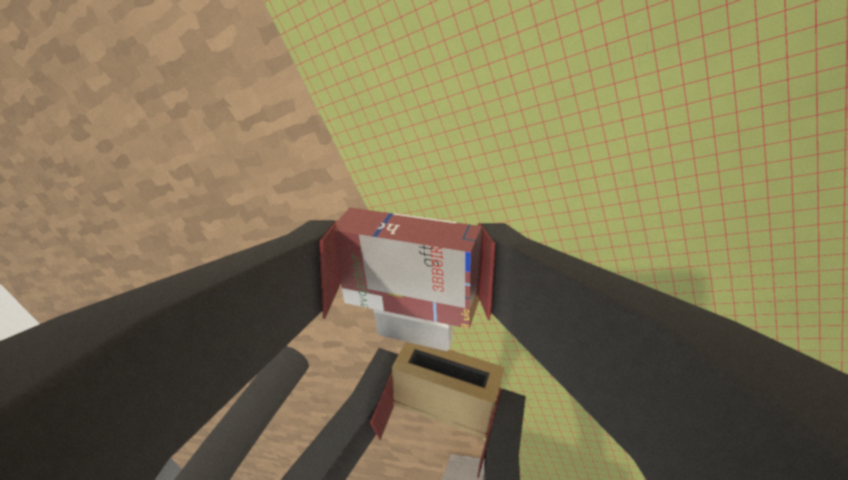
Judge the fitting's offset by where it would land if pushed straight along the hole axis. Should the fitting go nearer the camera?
Yes
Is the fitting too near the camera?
No
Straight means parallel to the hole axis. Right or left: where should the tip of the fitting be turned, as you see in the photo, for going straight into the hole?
left
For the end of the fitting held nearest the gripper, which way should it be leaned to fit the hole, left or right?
right
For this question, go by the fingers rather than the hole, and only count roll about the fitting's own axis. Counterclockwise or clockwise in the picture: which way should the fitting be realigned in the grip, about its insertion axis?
counterclockwise
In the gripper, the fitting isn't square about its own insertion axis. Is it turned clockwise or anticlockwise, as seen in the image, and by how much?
clockwise, 20°
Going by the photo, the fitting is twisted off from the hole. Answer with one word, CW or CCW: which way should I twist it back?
CW
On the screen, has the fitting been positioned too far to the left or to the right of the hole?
It has been positioned too far to the left.
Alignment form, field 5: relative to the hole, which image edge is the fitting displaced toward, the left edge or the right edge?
Left edge
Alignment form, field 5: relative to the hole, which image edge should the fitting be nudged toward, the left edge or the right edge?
Right edge
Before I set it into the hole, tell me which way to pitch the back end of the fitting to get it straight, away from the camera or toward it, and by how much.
Toward the camera by 2°
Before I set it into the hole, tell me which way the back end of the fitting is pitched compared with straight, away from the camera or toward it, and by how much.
Away from the camera by 2°
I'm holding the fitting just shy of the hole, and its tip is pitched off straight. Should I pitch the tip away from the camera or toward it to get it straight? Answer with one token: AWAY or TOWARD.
AWAY
